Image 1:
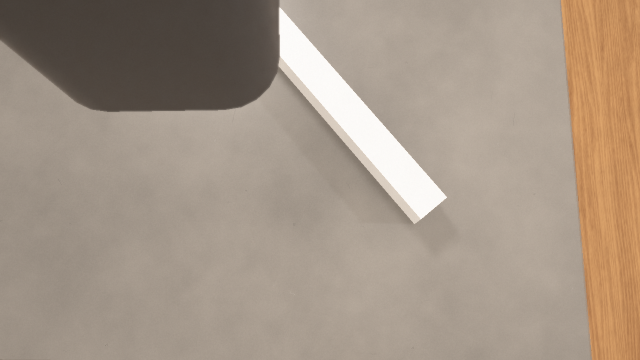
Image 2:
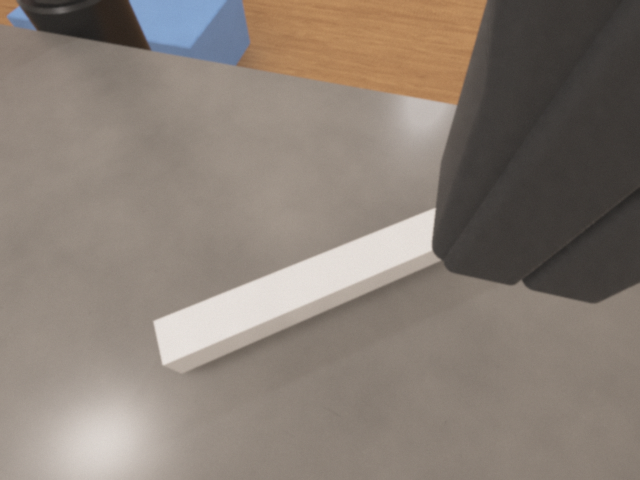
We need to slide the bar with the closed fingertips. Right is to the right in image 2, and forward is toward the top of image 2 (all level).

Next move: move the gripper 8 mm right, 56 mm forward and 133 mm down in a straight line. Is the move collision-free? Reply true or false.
false
